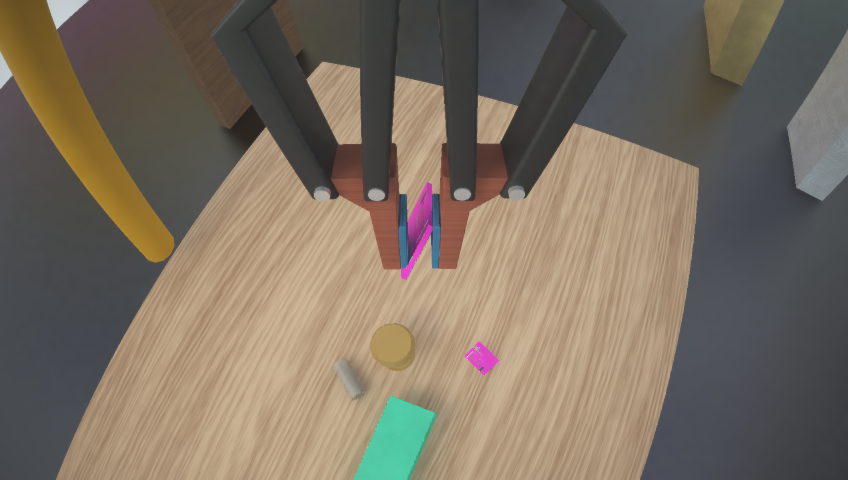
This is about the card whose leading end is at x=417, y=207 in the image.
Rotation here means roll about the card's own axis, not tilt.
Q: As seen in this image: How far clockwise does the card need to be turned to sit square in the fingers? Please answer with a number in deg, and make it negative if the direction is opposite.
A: -23.7

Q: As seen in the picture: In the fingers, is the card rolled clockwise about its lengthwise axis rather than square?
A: Yes

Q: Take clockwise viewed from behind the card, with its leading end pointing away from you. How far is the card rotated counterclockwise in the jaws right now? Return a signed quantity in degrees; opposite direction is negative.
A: -23.7

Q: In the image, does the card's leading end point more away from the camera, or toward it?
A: Away
